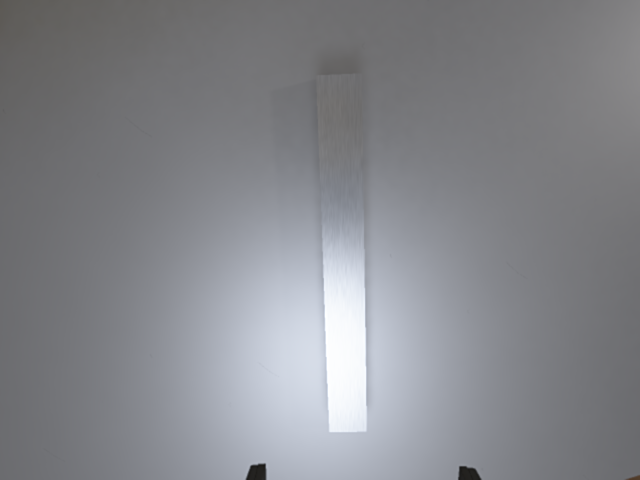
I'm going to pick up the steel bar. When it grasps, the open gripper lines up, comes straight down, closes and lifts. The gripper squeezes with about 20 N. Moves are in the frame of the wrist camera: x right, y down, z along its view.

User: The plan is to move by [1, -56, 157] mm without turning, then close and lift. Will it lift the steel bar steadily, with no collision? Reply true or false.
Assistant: true

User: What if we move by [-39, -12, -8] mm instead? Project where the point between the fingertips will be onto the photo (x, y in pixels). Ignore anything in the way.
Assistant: [229, 451]

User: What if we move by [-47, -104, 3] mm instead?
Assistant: [211, 143]

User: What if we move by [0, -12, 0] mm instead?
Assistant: [361, 435]

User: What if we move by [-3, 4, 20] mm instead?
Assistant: [347, 456]

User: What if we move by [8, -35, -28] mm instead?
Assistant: [407, 397]
